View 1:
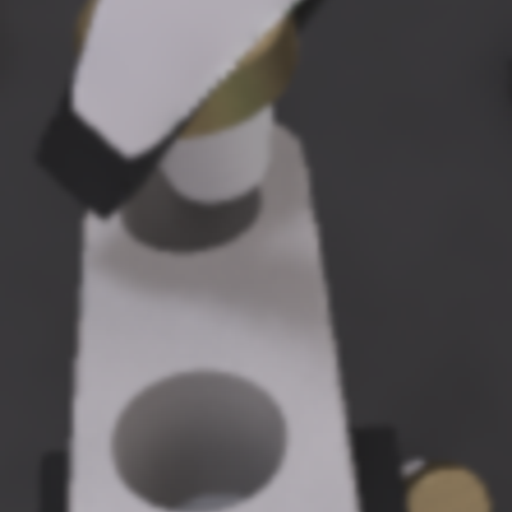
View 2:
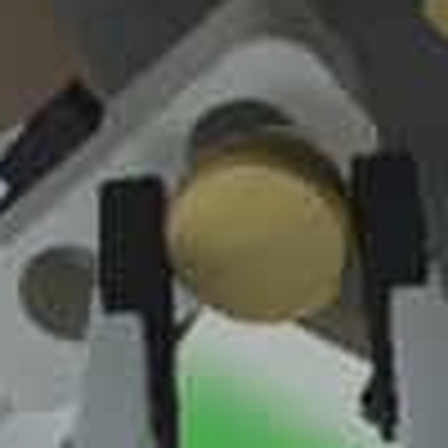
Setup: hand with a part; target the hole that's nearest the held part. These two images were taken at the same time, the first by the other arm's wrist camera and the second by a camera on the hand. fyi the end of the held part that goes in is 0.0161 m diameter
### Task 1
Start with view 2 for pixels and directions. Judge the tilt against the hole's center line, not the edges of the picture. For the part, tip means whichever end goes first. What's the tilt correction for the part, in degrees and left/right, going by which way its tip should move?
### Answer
10° left
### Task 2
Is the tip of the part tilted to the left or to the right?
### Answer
The tip is tilted to the right.
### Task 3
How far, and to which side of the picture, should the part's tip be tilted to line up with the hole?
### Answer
10° to the left
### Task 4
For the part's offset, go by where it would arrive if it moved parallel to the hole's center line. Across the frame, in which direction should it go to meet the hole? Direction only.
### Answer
left
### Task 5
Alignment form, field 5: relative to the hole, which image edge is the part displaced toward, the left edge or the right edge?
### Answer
Right edge
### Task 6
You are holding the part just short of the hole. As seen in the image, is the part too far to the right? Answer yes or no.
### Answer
Yes
